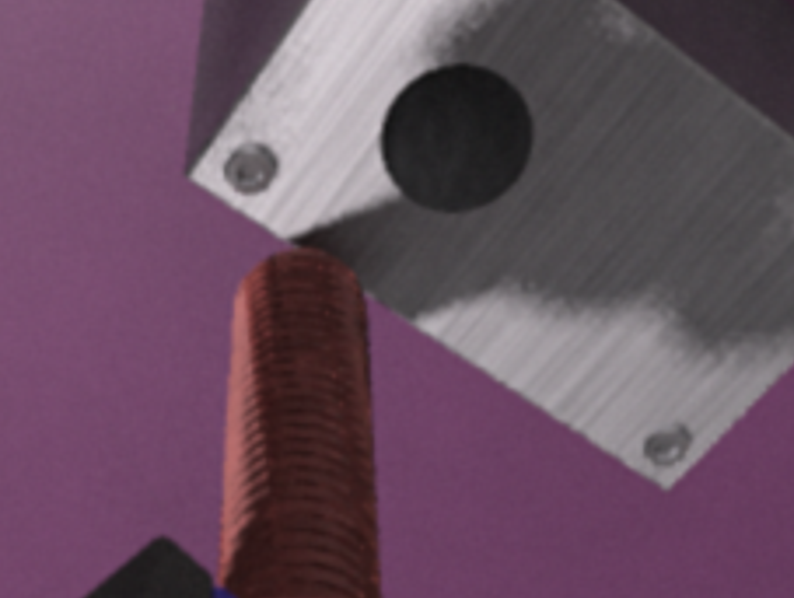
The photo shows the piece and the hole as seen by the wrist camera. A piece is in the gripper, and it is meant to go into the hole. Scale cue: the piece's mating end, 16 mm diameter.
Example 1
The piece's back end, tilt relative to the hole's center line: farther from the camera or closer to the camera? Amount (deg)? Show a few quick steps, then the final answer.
Tip at [301, 308]
50 mm back along its center line: [299, 533]
If it were straight, that would be at [297, 557]
The difference has a component of 23.6 px closer to the camera
At about 8.31 px/mm, that's 23.6 / 8.31 = 2.8 mm
Its back end leans asin(2.8 / 50) = 3° that way, so its tip points farther from the camera
Answer: closer, 3°

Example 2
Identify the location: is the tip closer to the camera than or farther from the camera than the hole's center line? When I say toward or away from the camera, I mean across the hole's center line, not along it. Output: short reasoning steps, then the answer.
Tip at [301, 308], hole at [456, 140]
Gap along the axis ≈ 2.7 mm
Pushed straight in, it lands at [301, 297]
Its miss has a component of 146.6 px farther from the camera
Scale that way ≈ 8.07 px/mm
Offset = 146.6 / 8.07 = 18.2 mm
Answer: farther

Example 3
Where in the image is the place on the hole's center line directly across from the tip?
[457, 150]
